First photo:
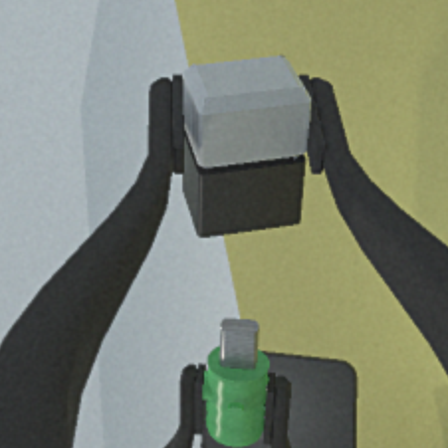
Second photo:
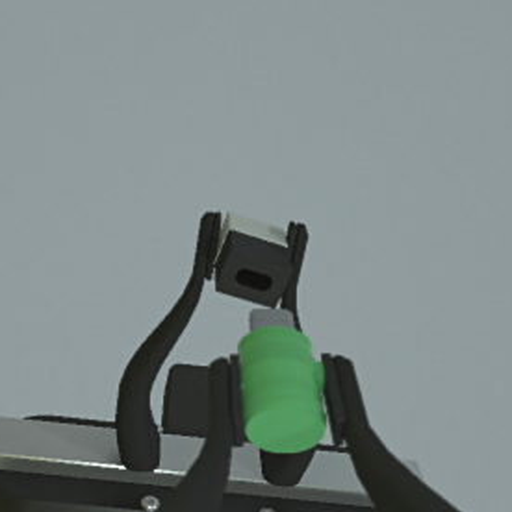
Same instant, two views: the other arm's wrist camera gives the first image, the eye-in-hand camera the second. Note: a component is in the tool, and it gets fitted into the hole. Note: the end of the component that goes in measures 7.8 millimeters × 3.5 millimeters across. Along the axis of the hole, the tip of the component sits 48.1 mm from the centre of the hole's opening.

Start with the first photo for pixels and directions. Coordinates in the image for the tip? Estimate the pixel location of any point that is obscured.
(239, 325)

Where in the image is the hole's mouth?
(240, 205)

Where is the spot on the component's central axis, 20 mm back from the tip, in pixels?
(236, 391)

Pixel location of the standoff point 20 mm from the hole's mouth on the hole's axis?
(236, 298)

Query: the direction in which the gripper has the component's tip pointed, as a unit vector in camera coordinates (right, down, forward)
[-0.01, -0.87, -0.50]

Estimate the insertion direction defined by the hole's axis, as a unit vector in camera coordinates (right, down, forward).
[-0.01, -0.87, -0.50]

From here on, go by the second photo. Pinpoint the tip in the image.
(270, 316)

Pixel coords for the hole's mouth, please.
(253, 280)

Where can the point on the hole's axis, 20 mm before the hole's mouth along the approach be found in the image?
(258, 324)

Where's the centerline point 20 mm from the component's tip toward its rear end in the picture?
(279, 381)

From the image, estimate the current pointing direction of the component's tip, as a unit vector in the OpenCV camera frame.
[0.00, -0.53, 0.85]

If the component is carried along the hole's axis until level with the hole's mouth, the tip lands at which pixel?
(255, 206)

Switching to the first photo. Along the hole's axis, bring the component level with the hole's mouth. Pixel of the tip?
(249, 131)

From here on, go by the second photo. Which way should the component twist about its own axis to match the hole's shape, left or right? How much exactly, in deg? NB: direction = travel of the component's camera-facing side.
17 degrees right

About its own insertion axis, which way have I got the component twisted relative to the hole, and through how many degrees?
Counterclockwise, through 17 degrees.

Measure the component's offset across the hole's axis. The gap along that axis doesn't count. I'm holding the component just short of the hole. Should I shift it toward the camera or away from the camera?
I should shift it away from the camera.

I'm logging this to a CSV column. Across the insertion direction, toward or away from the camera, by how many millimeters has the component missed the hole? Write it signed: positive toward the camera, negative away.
19.5

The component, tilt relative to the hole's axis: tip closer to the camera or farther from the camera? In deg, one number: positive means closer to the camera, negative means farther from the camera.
0

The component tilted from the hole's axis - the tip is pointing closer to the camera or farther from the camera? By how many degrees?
0 degrees

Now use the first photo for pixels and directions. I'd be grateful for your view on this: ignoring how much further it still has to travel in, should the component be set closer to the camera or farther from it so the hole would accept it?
closer
